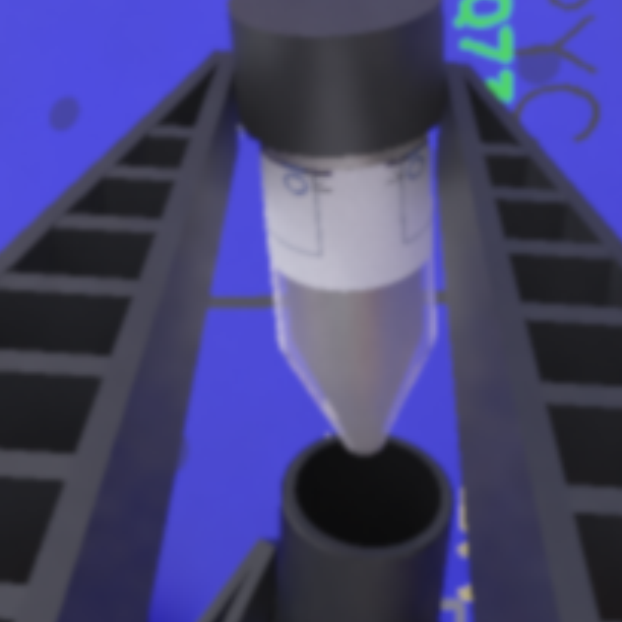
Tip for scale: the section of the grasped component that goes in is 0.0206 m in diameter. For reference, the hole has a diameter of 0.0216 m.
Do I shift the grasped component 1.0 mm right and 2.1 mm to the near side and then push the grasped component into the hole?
No. That move goes the wrong way. Swing the grasped component's tail end 6° right, pivoting on its tip. Shift the grasped component 1.0 mm right and 2.1 mm to the far side. Then push it straight in.
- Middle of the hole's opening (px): (367, 489)
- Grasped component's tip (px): (364, 439)
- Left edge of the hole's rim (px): (293, 481)
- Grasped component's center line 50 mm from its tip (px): (342, 117)
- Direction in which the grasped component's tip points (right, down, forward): [0.07, 0.91, 0.42]
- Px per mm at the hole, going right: 6.9
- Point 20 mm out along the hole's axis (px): (376, 379)
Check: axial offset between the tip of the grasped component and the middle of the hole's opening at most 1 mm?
No
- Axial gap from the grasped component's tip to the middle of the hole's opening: 11.1 mm
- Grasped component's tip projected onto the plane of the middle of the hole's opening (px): (360, 499)
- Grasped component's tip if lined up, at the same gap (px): (372, 430)
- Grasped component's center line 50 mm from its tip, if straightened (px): (388, 118)
